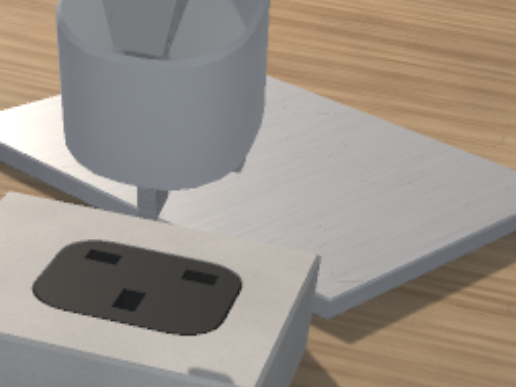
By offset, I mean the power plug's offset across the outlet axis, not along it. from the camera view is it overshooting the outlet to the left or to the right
to the right
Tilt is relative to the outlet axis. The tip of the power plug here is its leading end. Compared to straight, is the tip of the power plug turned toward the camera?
No
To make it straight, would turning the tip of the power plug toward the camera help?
Yes
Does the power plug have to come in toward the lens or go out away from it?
in
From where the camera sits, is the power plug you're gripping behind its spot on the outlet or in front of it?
Behind
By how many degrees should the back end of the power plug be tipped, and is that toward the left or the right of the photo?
5°, toward the right.
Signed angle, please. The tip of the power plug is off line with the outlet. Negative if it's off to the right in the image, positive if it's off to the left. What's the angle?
-5°
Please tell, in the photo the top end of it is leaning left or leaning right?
left
